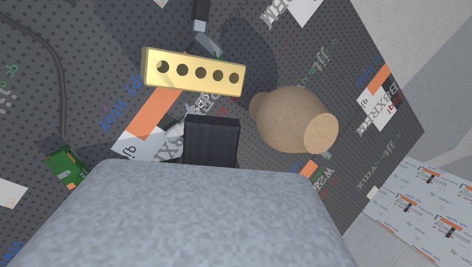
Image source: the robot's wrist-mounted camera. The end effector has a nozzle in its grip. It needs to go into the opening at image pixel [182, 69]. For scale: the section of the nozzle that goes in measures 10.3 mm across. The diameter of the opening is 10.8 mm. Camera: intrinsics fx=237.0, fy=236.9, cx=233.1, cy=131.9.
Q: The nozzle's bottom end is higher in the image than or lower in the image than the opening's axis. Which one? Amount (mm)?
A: Lower, 29.5 mm
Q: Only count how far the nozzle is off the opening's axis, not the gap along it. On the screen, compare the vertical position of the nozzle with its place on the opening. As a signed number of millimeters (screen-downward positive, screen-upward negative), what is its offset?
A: +29.5 mm
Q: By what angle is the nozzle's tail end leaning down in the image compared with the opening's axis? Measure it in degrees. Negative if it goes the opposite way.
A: 6
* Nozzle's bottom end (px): (185, 104)
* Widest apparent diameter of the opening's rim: 12 px
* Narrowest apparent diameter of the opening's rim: 12 px
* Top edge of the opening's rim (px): (182, 63)
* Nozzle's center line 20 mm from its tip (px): (190, 111)
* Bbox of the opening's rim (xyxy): [176, 63, 188, 76]
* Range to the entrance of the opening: 22.5 cm
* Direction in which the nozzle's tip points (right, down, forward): [-0.37, -0.42, 0.83]
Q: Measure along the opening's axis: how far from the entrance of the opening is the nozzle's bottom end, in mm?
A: Hard to tell from nearly end-on: roughly 0 to 19 mm. A look from the side would help.
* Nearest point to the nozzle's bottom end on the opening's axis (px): (184, 70)
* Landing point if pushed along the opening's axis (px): (184, 102)
